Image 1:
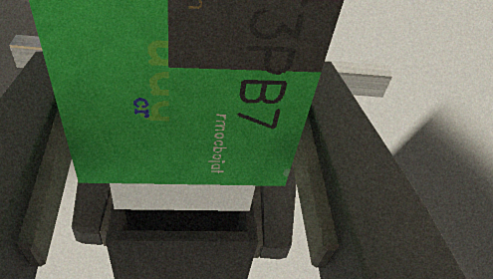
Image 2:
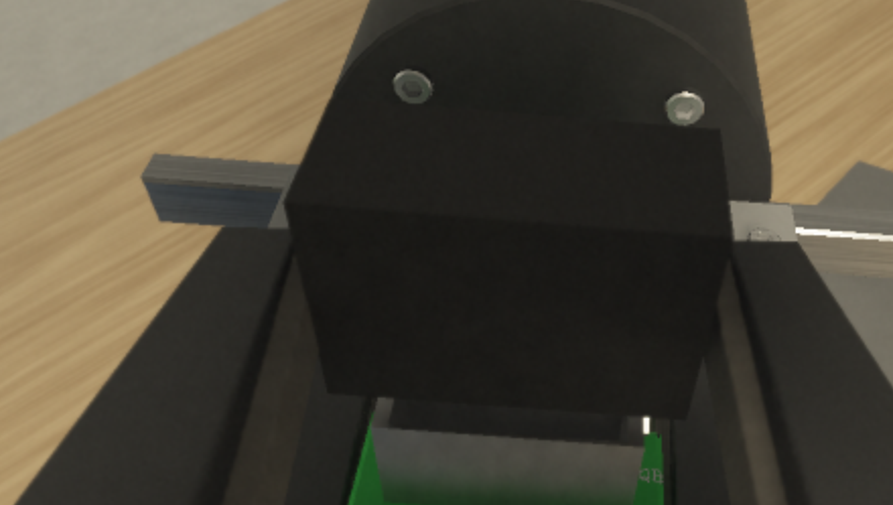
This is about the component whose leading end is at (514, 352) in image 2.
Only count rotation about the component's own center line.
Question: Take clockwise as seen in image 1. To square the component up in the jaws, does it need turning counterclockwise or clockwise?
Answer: Clockwise

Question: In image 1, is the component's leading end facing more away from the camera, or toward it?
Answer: Toward
